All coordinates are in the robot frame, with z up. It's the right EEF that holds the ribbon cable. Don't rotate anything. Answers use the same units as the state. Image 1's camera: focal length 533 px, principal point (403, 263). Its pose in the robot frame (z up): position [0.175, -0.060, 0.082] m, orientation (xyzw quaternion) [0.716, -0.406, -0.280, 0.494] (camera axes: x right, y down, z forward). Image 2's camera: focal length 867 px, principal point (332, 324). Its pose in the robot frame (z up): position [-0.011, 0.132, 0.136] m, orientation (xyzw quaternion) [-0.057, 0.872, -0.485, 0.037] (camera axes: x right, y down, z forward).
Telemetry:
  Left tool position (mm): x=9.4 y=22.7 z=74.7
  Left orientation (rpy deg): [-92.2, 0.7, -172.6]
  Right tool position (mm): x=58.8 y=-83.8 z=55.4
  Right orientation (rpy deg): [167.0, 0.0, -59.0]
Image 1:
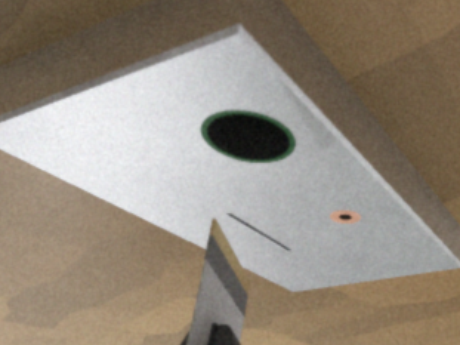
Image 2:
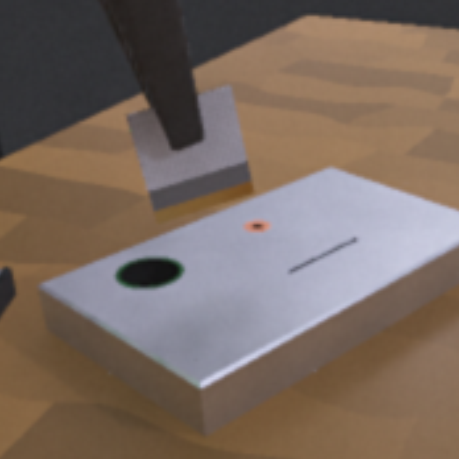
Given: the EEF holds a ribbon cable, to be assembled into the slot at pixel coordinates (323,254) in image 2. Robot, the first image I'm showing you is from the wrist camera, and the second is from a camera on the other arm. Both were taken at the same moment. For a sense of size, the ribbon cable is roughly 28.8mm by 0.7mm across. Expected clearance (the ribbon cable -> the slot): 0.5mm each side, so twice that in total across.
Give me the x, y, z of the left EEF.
x=9.4 y=22.7 z=74.7
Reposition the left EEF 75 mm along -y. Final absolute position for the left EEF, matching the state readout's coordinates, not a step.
x=9.4 y=-52.3 z=74.7
